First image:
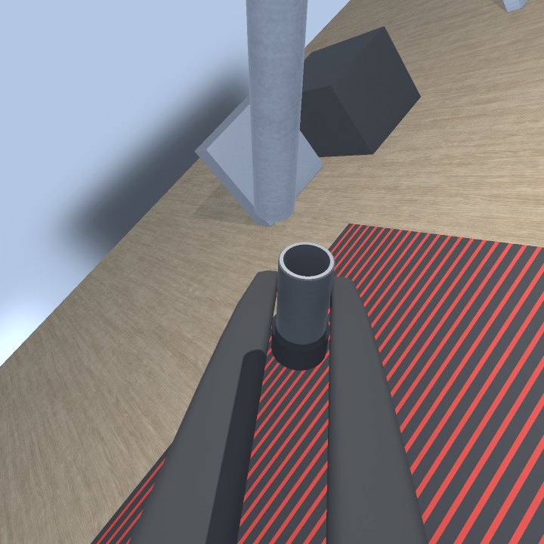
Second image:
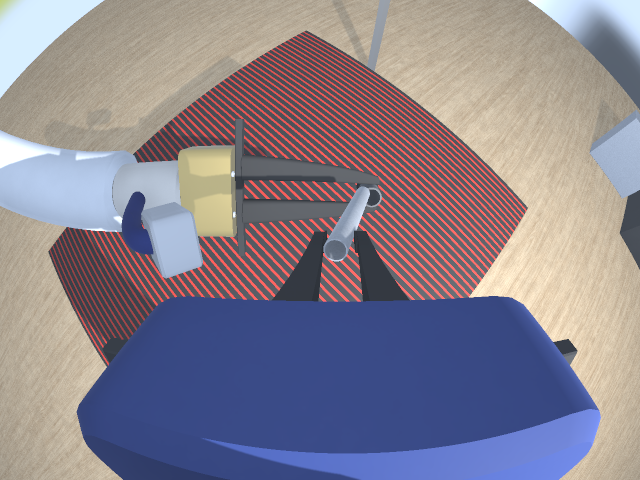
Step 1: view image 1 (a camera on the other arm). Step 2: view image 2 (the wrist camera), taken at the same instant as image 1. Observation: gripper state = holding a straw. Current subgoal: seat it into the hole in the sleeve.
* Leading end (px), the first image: (274, 206)
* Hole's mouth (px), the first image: (306, 259)
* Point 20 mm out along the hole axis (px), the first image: (311, 207)
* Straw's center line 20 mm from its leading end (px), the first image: (275, 144)
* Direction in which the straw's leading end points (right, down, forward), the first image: [0.00, 0.57, 0.82]
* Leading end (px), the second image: (362, 193)
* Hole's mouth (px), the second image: (371, 197)
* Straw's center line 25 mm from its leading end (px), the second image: (358, 201)
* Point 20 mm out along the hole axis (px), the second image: (374, 203)
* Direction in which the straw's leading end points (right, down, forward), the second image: [0.26, -0.38, 0.89]
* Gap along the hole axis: 27 mm
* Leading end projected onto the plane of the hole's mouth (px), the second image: (360, 185)
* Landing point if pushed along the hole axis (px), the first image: (272, 281)
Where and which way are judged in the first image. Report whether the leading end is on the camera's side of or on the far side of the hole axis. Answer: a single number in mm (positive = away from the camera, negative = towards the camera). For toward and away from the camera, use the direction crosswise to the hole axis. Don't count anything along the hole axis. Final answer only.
-10
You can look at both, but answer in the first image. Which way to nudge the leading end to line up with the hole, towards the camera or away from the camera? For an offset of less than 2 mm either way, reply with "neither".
Away
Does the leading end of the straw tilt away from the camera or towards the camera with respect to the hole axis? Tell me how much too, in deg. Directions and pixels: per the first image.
10.7° away
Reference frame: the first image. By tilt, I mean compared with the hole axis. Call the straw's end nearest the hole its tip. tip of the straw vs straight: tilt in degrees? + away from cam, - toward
+10.7°
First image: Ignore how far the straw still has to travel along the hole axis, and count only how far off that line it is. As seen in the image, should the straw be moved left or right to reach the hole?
Right
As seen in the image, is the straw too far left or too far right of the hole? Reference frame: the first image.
Too far left
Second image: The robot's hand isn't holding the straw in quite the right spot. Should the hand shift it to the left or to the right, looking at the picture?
It should shift it to the right.
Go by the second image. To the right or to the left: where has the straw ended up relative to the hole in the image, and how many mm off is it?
To the left, 10 mm
